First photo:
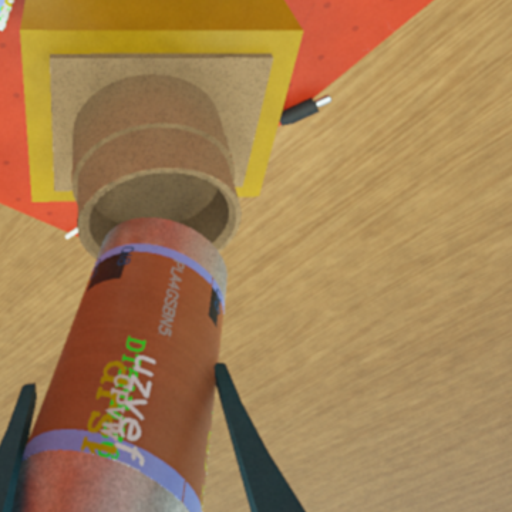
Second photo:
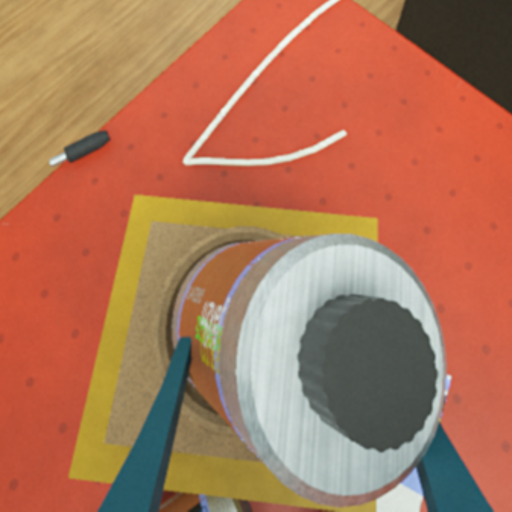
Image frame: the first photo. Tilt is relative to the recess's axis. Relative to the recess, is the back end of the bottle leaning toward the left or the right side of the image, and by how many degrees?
Toward the left side, 17 degrees
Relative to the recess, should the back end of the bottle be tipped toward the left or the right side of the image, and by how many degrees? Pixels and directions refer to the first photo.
Toward the right side, 17 degrees
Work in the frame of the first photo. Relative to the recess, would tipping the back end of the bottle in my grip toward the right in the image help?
Yes
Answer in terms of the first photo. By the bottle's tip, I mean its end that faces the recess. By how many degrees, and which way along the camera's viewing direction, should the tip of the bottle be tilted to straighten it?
10° toward the camera
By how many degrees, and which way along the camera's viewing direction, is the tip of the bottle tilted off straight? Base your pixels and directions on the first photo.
10° away from the camera
